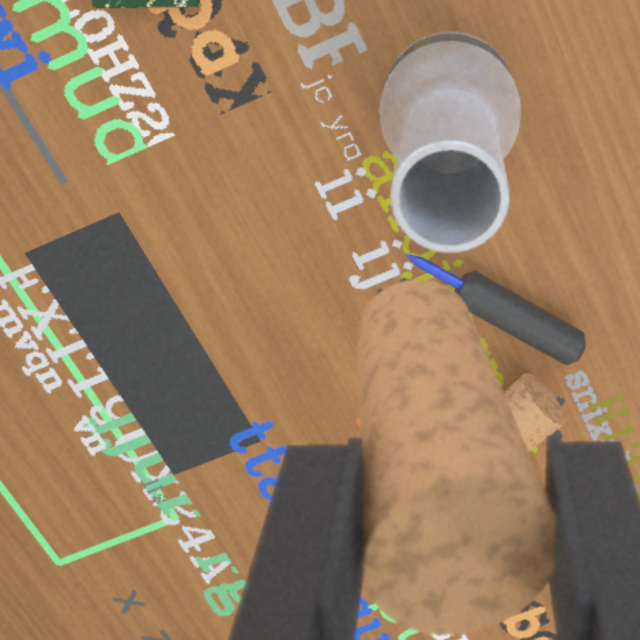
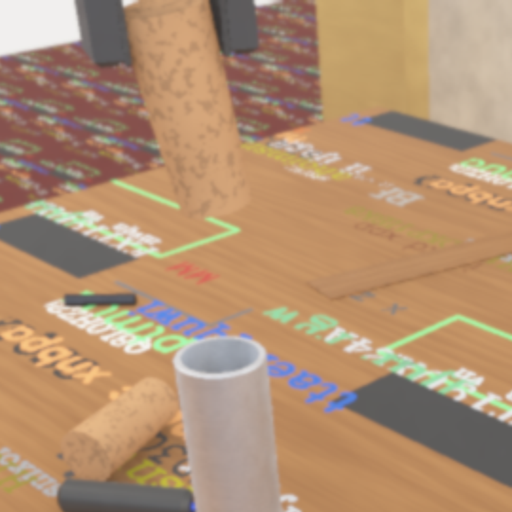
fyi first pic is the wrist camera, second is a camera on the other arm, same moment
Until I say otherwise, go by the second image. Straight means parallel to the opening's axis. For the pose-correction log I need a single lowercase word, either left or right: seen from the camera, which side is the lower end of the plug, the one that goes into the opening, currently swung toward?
right

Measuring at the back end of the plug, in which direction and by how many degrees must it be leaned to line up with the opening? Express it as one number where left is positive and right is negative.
-9°

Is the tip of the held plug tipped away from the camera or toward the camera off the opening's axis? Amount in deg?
away, 1°

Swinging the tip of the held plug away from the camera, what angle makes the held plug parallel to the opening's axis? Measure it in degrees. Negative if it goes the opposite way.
-1

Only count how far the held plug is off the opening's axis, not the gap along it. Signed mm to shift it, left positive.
3 mm

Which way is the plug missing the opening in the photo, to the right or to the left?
It's missing it to the right.

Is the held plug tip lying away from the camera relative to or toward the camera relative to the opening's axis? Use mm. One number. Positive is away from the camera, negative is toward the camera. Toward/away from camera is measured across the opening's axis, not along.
+9

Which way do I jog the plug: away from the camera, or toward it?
toward
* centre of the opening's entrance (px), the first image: [450, 198]
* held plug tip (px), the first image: [415, 331]
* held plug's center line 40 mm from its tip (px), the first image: [456, 523]
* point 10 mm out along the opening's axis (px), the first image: [450, 218]
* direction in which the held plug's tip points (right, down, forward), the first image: [-0.17, -0.32, 0.93]
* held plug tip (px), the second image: [216, 202]
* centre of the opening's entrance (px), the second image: [220, 355]
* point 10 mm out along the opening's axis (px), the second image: [215, 318]
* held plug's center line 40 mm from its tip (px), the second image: [167, 27]
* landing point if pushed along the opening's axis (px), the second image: [232, 338]
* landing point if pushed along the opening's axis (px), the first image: [422, 239]
